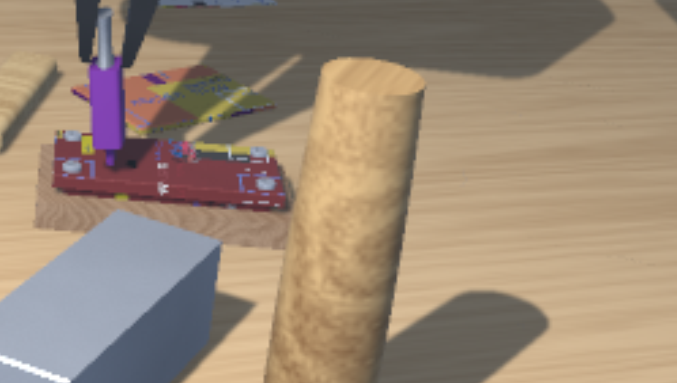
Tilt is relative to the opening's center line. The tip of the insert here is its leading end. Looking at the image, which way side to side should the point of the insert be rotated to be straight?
Left
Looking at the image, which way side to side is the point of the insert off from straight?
Right
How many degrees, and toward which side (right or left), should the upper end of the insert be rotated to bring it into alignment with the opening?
8.1° to the right
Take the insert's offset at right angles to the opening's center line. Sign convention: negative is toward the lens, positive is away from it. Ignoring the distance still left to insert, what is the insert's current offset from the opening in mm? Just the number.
-9
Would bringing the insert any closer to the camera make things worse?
Yes
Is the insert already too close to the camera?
Yes
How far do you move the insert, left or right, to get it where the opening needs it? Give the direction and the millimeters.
7 mm right
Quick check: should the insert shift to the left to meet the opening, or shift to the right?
It should shift to the right.
